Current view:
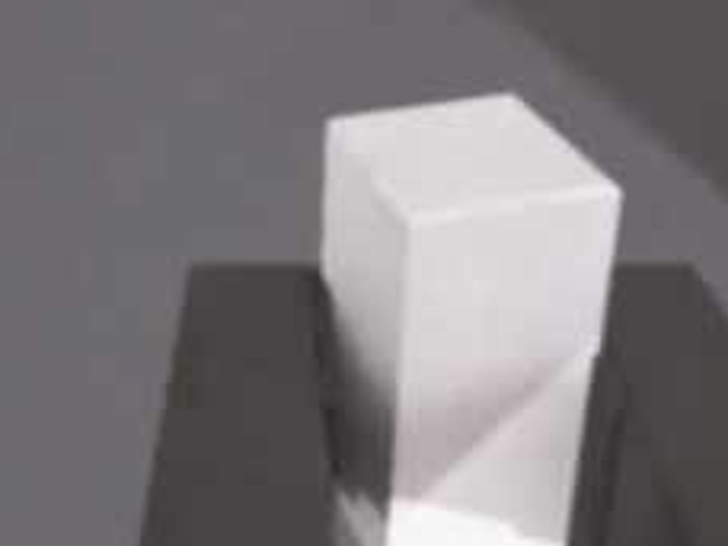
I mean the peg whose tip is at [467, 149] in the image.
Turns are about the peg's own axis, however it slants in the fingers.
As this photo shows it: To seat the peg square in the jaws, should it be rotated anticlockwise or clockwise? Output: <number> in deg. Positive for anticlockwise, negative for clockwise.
-17
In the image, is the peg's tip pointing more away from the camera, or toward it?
toward
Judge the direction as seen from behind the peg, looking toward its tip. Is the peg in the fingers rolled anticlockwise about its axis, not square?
no
